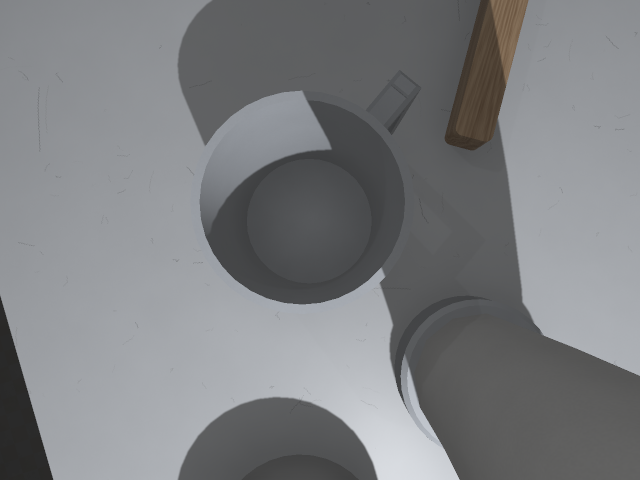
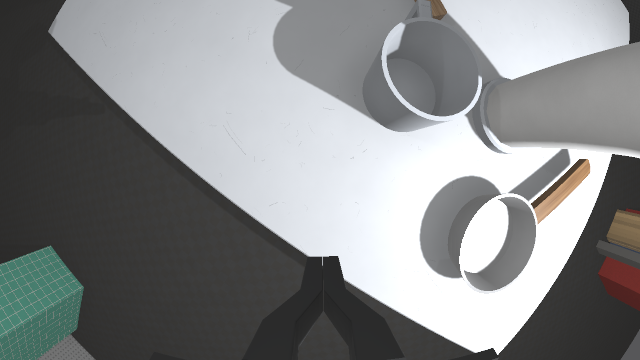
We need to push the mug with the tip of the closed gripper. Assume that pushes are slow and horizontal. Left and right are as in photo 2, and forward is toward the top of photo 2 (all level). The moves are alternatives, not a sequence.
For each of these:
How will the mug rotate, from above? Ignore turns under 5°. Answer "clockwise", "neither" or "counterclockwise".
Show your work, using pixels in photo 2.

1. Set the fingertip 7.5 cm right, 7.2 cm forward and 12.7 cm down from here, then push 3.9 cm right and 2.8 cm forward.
Center of mass: (413, 77)
Path: (396, 145) to (431, 119)
Looking along the push, its line passes 4.5 cm right of the center of mass.
Pushing on the right turns it counterclockwise.
Answer: counterclockwise

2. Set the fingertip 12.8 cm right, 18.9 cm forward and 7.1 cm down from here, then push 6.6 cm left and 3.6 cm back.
Center of mass: (413, 77)
Path: (460, 21) to (397, 46)
Looking along the push, its line passes 2.7 cm right of the center of mass.
Pushing on the right turns it counterclockwise.
Answer: counterclockwise

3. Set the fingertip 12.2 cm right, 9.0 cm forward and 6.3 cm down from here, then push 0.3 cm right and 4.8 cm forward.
Center of mass: (413, 77)
Path: (469, 121) to (468, 67)
Looking along the push, its line passes 4.0 cm right of the center of mass.
Pushing on the right turns it counterclockwise.
Answer: counterclockwise
